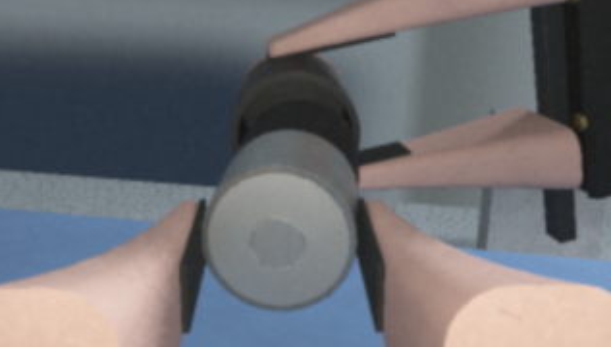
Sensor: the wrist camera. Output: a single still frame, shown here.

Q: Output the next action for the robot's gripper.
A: Swing the grasped cell's tail end 6° to the right, pivoting on its tip. Shift the grasped cell 1.0 mm to the left and 1.8 mm toward the top of the picture. Then guide it straight in.

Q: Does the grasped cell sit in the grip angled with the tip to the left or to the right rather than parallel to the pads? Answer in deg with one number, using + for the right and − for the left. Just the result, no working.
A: +6
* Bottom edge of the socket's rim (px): [295, 191]
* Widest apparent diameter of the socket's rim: 115 px
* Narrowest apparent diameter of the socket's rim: 111 px
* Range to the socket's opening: 19.3 cm
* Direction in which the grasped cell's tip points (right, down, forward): [0.08, -0.34, 0.94]

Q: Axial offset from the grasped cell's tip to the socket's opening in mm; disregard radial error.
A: Hard to tell from nearly end-on: probably 1 to 21 mm. A look from the side would settle it.
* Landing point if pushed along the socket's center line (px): [299, 143]
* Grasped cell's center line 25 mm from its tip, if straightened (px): [303, 192]
